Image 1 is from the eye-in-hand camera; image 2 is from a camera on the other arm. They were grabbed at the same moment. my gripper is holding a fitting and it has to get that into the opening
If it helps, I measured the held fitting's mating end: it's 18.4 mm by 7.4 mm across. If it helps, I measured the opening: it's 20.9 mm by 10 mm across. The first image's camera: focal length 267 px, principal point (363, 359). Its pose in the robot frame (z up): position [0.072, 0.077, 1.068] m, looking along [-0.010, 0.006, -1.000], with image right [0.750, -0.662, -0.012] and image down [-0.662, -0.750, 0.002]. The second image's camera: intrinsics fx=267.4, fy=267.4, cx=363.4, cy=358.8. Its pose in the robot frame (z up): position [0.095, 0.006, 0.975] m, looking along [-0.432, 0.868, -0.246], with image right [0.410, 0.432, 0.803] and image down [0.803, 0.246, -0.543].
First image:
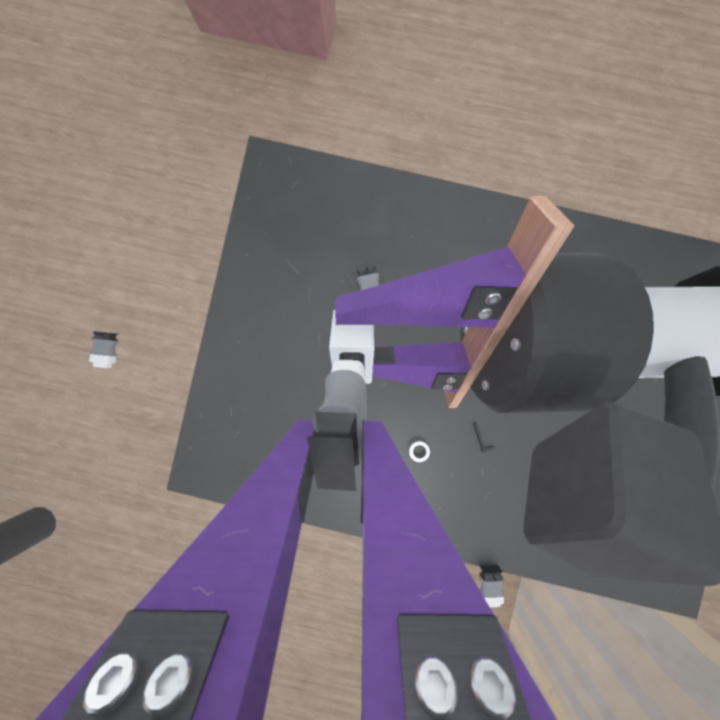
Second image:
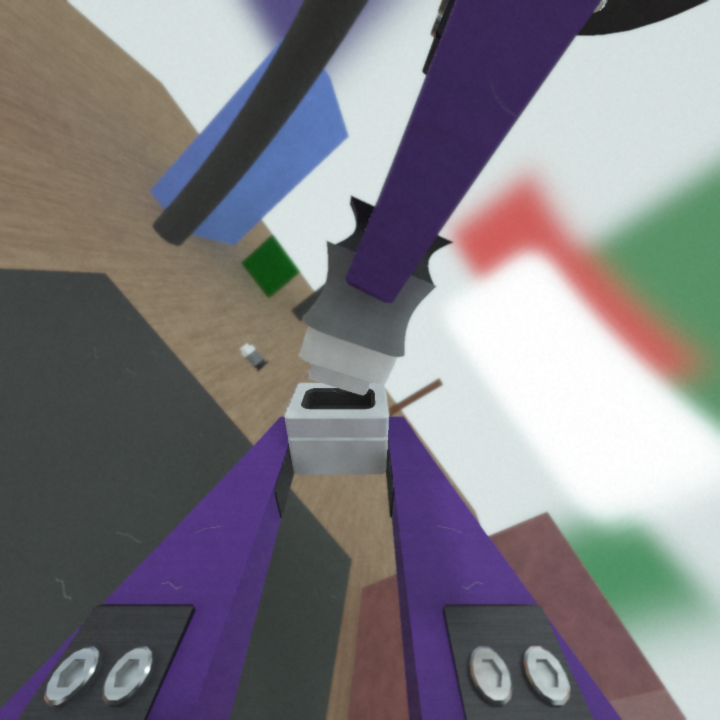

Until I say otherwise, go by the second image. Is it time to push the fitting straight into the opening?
Not yet. Swing the fitting's rear end 21° left and 2° to the near side, pivoting on its leading end. Turn it 3° clockwise, as seen from its rear end. Then push it straight in.

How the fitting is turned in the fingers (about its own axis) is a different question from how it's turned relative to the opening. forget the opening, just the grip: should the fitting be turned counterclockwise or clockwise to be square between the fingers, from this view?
clockwise

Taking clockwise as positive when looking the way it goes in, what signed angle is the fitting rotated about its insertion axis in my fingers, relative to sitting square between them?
-3°

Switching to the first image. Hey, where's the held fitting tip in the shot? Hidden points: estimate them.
(351, 377)

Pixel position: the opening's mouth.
(352, 366)

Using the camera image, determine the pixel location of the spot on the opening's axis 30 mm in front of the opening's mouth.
(349, 427)

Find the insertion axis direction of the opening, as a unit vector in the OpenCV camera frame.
[0.01, -0.80, 0.59]

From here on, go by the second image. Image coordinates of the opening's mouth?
(339, 397)

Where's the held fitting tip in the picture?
(337, 382)

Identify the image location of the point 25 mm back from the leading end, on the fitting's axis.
(366, 306)

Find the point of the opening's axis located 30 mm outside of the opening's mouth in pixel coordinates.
(334, 304)

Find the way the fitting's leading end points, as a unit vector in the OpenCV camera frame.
[-0.36, 0.87, 0.34]

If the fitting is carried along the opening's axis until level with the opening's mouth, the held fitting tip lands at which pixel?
(337, 397)

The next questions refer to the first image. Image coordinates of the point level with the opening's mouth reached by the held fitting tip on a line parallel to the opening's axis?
(351, 367)
